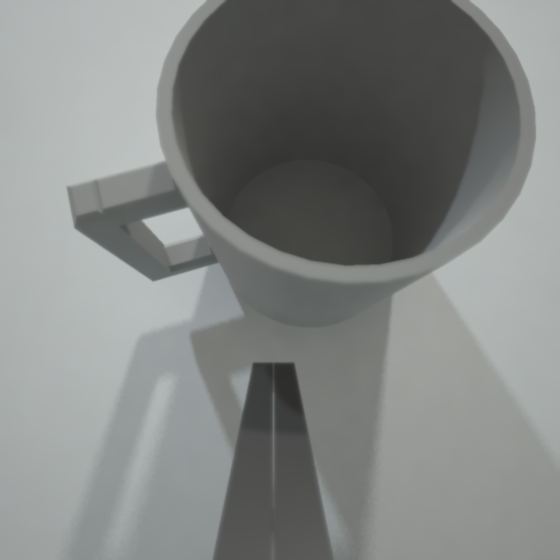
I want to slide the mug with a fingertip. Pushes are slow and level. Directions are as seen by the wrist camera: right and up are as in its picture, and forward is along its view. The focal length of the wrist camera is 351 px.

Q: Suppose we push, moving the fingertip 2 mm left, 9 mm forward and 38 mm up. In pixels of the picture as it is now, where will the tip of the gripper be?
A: (267, 249)

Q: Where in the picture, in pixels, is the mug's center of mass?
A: (303, 206)

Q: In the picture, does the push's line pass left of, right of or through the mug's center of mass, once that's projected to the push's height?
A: Left of it

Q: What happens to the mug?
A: It slides, and turns clockwise by about 5° (seen from above).

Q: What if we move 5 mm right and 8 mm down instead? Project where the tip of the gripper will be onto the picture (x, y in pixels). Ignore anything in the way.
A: (289, 396)

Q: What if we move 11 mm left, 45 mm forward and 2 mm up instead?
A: (250, 338)

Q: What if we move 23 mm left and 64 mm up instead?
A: (199, 163)

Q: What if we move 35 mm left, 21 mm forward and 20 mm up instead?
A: (178, 300)
